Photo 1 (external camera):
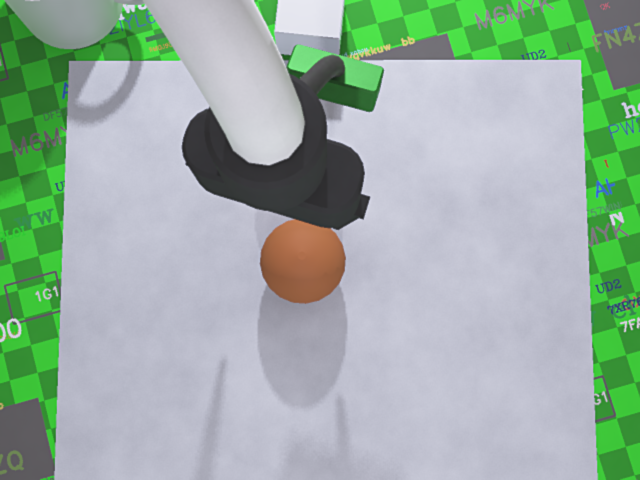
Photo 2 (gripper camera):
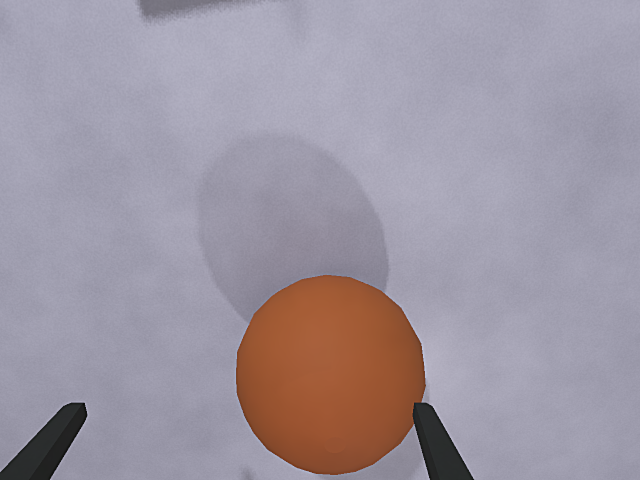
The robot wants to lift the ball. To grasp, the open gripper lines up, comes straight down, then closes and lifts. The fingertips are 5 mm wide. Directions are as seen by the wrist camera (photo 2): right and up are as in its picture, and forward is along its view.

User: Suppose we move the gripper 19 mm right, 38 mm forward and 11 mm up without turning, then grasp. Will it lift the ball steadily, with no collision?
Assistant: No

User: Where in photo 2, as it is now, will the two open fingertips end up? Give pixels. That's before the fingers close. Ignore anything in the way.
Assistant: (207, 331) and (445, 332)

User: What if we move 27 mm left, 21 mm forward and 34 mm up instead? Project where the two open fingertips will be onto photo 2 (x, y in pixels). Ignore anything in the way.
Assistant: (33, 263) and (306, 266)

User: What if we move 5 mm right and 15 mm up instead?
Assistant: (105, 347) and (432, 348)
